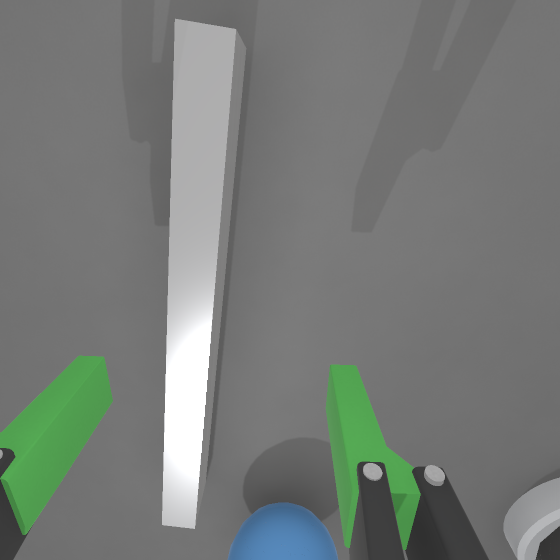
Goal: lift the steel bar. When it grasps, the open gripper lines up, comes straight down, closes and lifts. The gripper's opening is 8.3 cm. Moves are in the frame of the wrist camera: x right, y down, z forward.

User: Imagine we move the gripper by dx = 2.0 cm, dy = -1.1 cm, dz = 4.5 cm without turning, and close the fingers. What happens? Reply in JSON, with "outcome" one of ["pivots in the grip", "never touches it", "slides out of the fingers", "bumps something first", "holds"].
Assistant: {"outcome": "bumps something first"}

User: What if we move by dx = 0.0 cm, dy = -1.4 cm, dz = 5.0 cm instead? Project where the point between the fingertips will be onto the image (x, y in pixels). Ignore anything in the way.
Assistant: (234, 328)

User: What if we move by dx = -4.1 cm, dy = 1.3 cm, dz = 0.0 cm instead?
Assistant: (109, 417)
